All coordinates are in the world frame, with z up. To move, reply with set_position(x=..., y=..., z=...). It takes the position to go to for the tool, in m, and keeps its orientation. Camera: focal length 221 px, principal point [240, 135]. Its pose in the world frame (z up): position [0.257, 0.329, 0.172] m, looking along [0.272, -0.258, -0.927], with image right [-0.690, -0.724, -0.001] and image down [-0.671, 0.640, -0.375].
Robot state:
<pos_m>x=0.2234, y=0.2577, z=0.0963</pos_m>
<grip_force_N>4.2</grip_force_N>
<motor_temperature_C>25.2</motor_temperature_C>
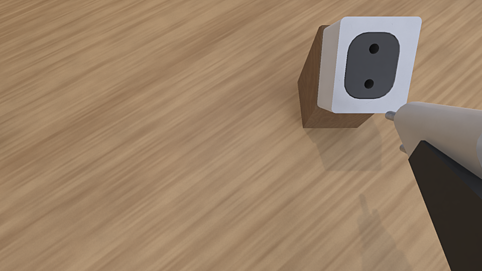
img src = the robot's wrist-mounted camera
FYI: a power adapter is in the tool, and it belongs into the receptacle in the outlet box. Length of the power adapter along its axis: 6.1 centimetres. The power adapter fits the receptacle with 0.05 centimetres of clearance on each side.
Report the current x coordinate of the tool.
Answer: 0.2234 m

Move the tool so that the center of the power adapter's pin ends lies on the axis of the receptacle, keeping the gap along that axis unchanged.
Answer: set_position(x=0.2459, y=0.2438, z=0.1158)
